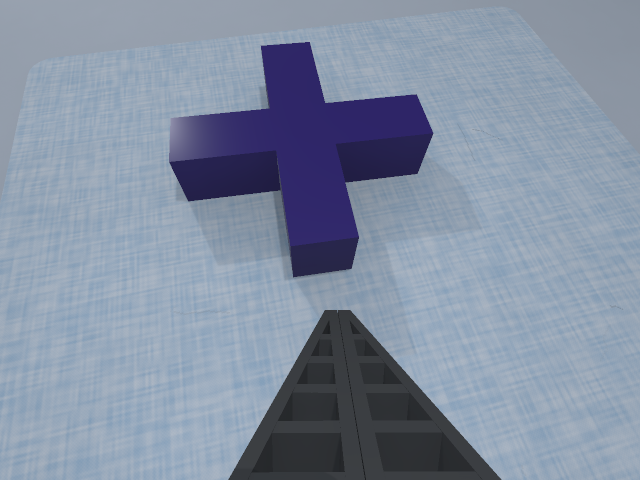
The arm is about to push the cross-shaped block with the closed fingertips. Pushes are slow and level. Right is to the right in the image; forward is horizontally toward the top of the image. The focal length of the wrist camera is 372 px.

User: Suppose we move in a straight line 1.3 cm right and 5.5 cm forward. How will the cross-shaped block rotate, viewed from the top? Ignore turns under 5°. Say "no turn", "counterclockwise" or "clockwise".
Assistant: counterclockwise

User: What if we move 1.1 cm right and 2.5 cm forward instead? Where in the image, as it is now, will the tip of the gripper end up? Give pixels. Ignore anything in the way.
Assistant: (363, 257)

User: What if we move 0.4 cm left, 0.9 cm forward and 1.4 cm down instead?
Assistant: (326, 305)

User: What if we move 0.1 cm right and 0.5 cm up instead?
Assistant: (341, 312)

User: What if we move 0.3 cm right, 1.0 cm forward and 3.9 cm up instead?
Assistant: (354, 242)
